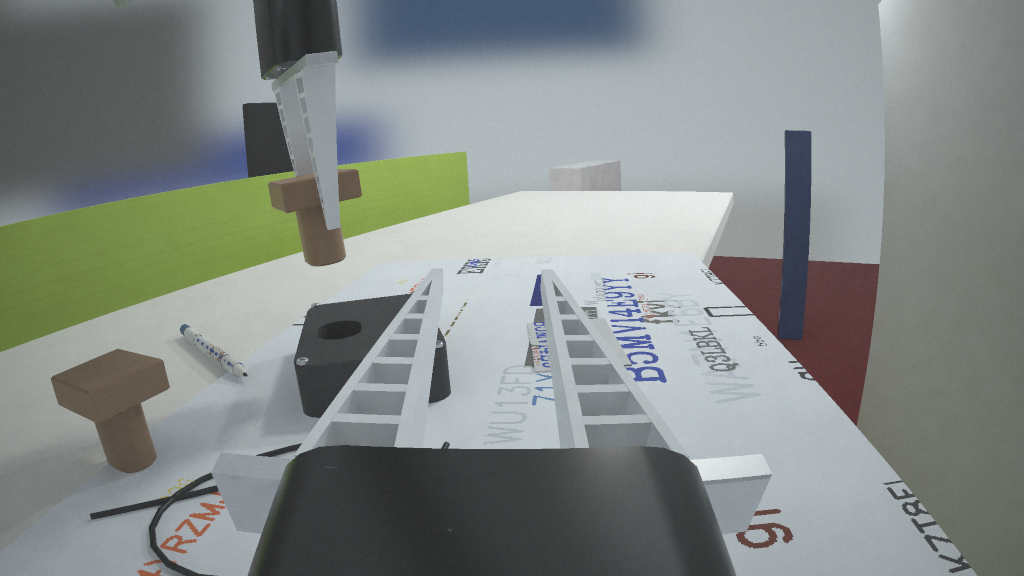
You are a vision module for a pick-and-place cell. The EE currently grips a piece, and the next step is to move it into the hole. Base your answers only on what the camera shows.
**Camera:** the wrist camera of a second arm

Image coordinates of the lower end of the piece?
[325, 260]
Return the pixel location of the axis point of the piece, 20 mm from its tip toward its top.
[319, 225]
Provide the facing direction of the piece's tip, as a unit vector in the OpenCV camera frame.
[0.11, 0.95, 0.29]
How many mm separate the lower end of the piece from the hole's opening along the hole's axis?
40.0 mm
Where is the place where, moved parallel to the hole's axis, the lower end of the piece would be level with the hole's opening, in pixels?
[335, 329]
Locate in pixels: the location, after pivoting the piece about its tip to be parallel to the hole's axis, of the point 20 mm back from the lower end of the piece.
[321, 224]
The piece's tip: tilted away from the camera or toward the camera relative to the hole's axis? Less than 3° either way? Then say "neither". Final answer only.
neither
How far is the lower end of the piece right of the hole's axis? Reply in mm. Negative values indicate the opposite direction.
-2.4
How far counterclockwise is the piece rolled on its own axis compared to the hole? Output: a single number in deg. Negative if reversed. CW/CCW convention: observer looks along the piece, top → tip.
18
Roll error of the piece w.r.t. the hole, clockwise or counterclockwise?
Counterclockwise
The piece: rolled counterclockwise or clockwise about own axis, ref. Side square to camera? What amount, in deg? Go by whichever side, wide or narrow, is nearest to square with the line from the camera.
13° counterclockwise
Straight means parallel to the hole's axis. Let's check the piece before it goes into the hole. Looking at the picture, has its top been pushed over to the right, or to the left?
Left
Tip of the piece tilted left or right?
Right
